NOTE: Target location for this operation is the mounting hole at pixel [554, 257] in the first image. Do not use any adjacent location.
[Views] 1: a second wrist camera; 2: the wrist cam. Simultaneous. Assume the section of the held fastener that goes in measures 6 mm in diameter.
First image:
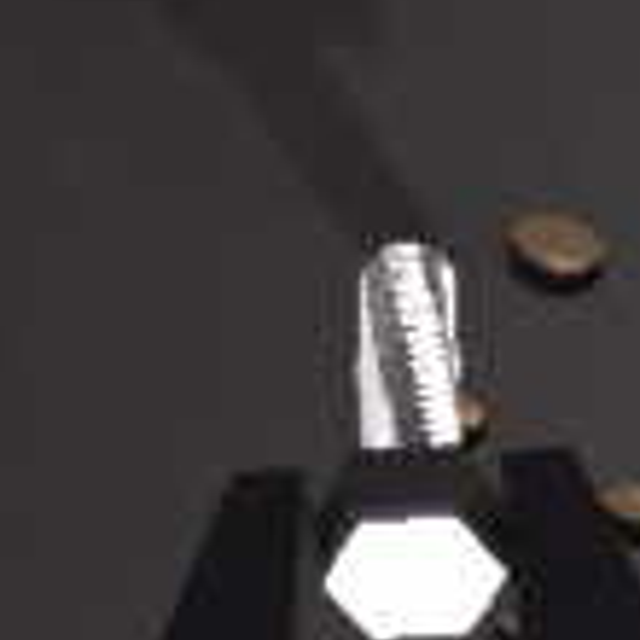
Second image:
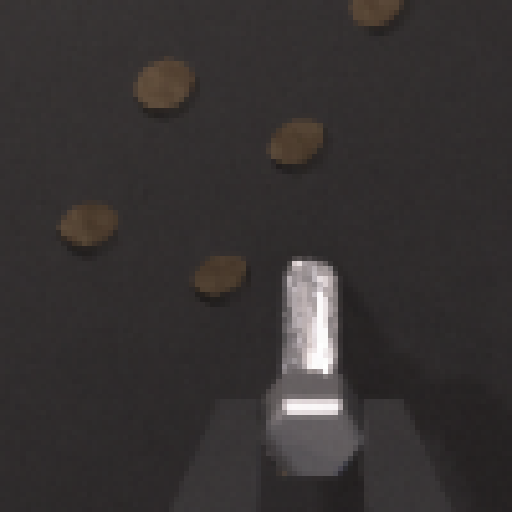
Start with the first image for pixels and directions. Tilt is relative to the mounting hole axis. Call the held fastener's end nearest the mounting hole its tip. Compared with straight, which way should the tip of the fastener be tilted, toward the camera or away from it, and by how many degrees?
Toward the camera, 8°

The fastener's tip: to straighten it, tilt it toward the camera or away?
Toward, by 8°.

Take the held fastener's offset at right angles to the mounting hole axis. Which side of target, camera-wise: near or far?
Far.

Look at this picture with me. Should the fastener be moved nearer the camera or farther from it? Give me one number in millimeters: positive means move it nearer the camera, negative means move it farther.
+3 mm

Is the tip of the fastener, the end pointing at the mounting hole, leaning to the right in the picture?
No

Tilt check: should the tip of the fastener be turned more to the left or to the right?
right

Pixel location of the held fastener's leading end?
(405,278)

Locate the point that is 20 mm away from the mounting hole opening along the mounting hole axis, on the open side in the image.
(500,466)

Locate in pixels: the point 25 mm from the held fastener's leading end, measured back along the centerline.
(412,536)

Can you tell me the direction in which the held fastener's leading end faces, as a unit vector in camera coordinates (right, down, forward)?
[-0.13, -0.47, 0.87]

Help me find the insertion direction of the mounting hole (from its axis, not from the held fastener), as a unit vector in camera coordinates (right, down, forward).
[0.11, -0.53, 0.84]

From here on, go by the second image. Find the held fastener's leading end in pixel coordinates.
(310,280)

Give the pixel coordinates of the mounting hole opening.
(222,281)

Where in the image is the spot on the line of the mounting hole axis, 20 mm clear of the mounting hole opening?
(260,378)

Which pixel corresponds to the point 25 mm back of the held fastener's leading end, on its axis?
(310,422)

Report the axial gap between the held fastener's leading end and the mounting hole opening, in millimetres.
3 mm

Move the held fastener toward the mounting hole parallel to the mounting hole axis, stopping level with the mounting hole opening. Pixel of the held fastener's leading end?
(304,268)

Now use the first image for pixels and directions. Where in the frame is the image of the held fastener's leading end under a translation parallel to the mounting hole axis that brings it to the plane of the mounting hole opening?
(415,252)
